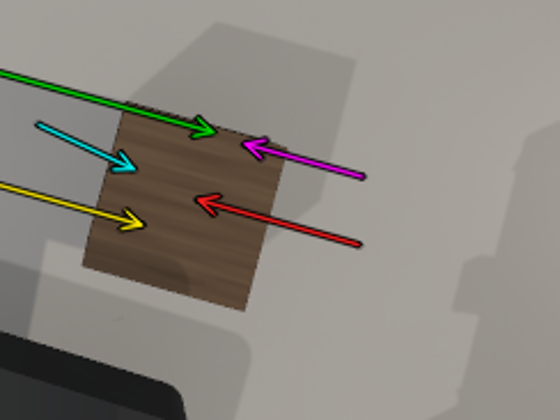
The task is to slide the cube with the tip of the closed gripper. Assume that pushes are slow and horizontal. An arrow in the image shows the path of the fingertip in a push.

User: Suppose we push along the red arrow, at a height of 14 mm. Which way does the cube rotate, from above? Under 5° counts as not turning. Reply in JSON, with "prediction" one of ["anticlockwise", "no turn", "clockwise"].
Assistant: {"prediction": "no turn"}

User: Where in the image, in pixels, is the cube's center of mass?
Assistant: (179, 196)

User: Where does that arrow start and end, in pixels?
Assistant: From (359, 244) to (198, 200)
